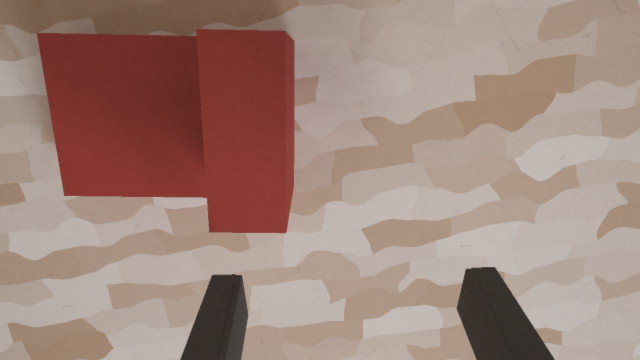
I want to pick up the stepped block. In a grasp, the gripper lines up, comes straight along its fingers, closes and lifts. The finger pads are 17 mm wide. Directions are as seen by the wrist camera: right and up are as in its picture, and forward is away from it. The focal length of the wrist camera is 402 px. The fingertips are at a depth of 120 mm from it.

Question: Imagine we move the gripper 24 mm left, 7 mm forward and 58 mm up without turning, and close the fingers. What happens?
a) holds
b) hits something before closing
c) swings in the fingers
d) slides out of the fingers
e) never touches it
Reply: a

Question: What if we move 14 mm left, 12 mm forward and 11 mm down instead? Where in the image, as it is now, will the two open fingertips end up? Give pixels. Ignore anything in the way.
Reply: (210, 317) and (406, 311)

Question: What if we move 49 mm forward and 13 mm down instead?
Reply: (267, 292) and (419, 287)

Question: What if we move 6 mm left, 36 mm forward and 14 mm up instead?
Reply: (247, 231) and (412, 227)

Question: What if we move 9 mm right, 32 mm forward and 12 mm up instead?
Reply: (285, 239) and (455, 235)
